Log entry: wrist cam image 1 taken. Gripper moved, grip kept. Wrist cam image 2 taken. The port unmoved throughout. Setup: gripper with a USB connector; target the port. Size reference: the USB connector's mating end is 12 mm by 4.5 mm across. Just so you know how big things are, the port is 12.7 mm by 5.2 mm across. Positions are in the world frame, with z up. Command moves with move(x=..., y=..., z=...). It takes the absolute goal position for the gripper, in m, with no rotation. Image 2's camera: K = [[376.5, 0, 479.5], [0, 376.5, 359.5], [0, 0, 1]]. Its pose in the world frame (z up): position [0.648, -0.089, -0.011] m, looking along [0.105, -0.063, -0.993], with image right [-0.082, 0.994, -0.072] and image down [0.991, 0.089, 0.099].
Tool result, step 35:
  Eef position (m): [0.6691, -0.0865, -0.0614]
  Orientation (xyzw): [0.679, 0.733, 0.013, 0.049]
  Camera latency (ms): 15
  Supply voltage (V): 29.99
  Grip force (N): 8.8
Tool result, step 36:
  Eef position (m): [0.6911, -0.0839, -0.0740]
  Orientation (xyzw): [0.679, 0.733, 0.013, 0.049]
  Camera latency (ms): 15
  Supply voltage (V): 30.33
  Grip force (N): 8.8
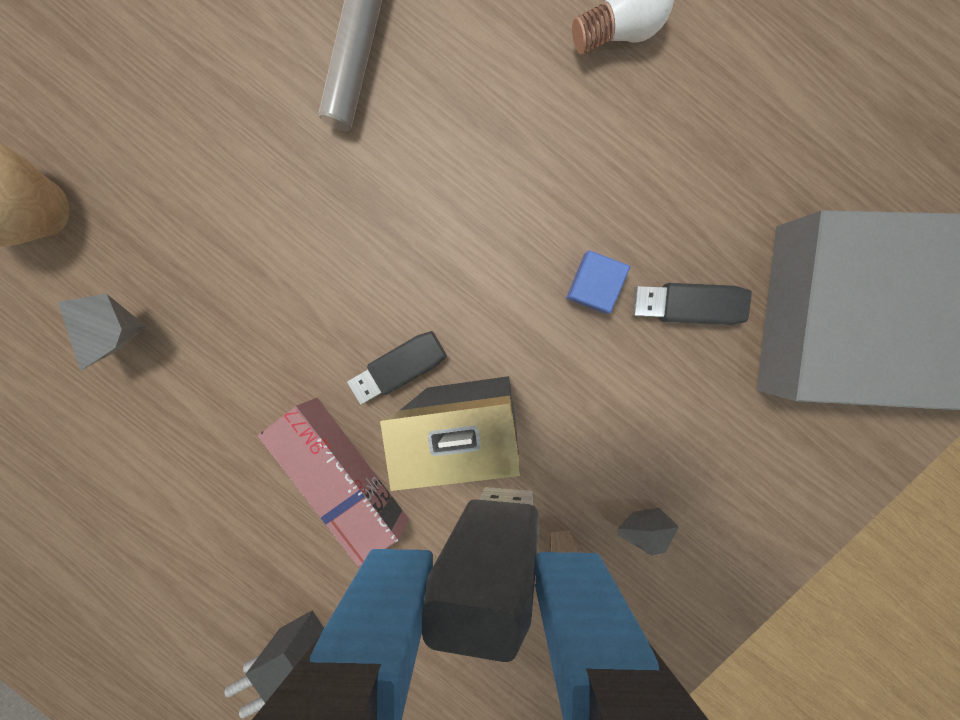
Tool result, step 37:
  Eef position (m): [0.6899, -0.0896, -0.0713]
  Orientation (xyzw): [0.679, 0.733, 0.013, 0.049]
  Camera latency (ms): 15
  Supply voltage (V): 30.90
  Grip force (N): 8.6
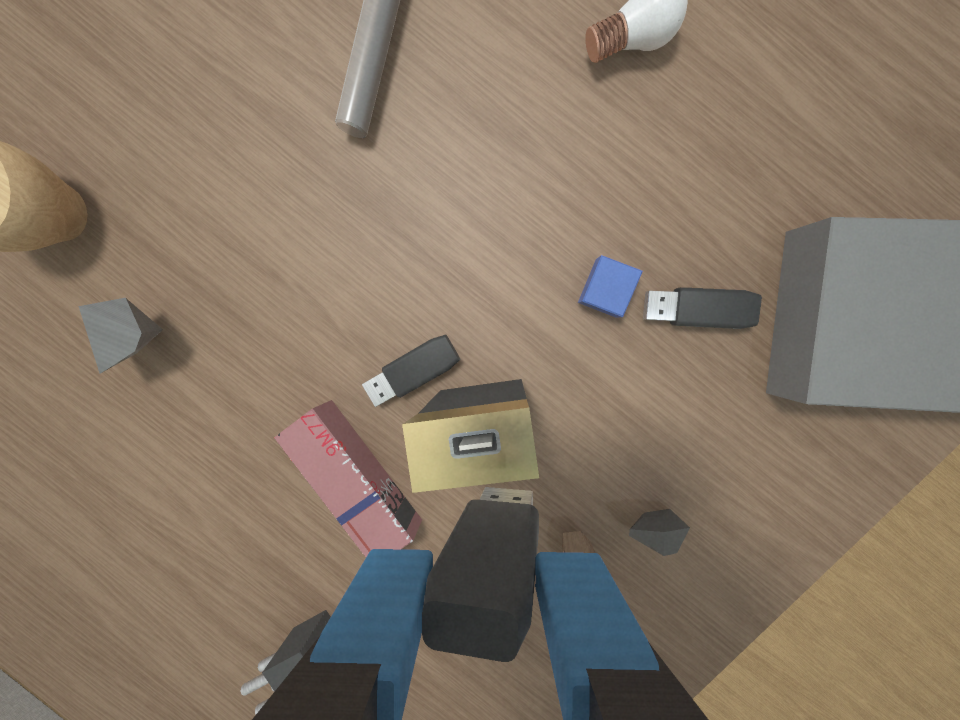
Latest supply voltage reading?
30.90 V
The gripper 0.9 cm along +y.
move(x=0.6899, y=-0.0806, z=-0.0713)
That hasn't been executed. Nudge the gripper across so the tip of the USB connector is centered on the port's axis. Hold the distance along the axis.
move(x=0.6814, y=-0.1003, z=-0.0721)
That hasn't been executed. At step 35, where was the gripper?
[0.6691, -0.0865, -0.0614]
